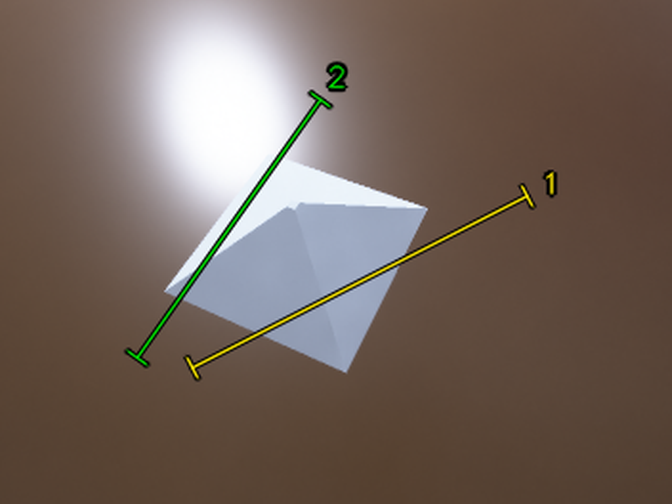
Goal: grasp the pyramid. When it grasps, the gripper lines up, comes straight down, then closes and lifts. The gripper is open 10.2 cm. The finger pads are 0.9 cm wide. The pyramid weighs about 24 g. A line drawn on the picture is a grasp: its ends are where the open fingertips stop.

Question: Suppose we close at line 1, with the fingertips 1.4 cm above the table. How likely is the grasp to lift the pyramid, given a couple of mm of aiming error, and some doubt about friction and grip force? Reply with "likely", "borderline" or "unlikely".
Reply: unlikely
